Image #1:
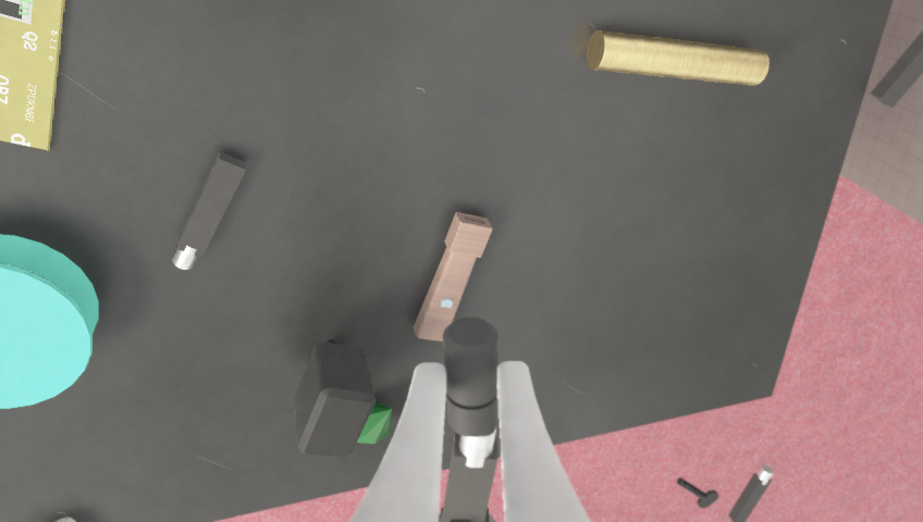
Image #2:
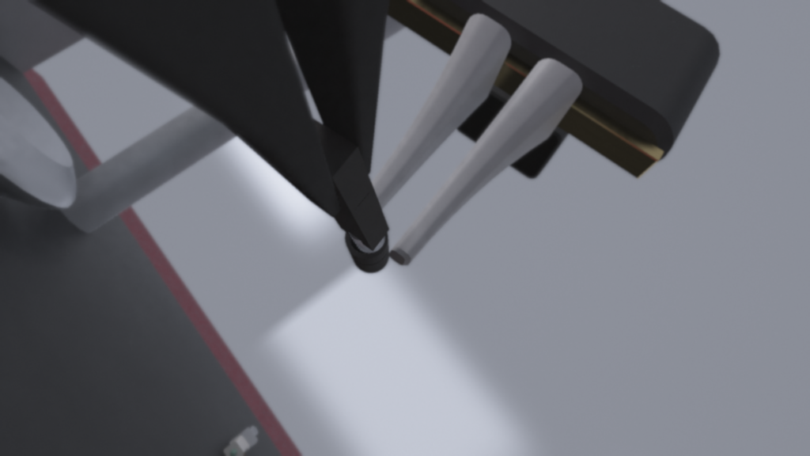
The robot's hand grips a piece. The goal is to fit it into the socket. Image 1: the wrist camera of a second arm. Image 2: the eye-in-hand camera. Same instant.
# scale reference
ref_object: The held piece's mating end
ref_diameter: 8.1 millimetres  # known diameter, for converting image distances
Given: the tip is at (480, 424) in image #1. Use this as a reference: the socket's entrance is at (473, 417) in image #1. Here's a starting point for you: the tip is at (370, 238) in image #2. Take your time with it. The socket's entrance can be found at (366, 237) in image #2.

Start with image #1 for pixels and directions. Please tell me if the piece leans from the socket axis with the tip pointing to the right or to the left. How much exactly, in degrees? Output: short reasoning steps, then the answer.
Tip at (480, 424)
30 mm back along its center line: (465, 502)
If it were straight, that would be at (482, 502)
The difference has a component of 16.6 px to the left
At about 3.82 px/mm, that's 16.6 / 3.82 = 4.3 mm
Its rear end leans asin(4.3 / 30) = 8° that way, so its tip points to the right
Answer: 8 deg right
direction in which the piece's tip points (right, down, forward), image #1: [0.11, -0.82, -0.57]
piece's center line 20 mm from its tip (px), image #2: (356, 211)
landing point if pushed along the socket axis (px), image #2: (370, 240)
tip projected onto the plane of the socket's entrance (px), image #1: (479, 417)
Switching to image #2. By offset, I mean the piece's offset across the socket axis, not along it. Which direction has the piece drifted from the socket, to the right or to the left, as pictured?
It has drifted to the right.
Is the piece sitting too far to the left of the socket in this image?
No
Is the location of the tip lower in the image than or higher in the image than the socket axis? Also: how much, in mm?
1.0 mm lower
